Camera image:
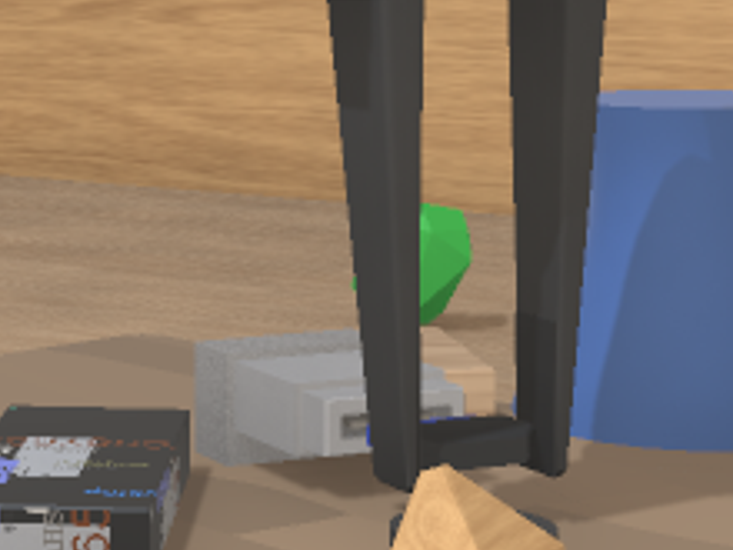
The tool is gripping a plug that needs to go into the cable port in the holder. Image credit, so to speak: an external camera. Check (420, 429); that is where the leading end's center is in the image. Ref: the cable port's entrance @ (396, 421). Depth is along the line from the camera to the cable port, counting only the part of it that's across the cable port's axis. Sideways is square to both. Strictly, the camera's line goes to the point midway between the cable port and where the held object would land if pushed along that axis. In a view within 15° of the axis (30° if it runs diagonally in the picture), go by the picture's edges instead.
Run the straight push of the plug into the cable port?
Yes. It's lined up and straight, so slide it straight in.
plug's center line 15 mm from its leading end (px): (453, 442)
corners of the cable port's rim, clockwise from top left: (341, 415), (450, 405), (450, 427), (341, 438)
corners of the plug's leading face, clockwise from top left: (366, 425), (474, 414), (474, 434), (366, 445)
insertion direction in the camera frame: [-0.36, -0.02, 0.93]
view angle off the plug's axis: 33°
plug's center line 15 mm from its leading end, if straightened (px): (454, 442)
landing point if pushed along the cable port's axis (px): (396, 420)
